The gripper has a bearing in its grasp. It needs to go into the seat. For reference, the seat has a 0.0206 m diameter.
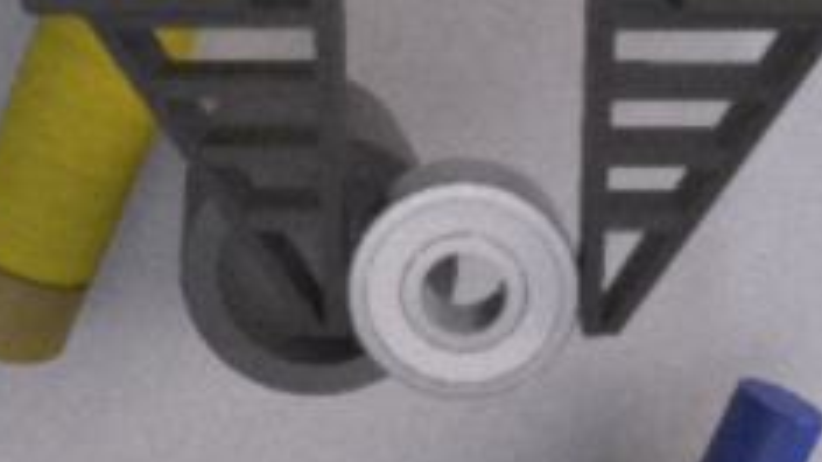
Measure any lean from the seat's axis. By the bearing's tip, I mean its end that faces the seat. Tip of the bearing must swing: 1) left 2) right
1
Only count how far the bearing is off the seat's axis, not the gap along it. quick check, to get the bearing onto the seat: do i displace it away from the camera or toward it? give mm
away from the camera, 1 mm
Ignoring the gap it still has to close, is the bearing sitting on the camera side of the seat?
Yes
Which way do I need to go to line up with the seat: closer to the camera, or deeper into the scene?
Deeper into the scene.
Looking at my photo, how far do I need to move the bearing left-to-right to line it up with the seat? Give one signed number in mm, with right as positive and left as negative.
-13 mm
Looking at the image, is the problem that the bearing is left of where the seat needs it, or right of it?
It's right of it.
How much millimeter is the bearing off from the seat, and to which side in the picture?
13 mm to the right
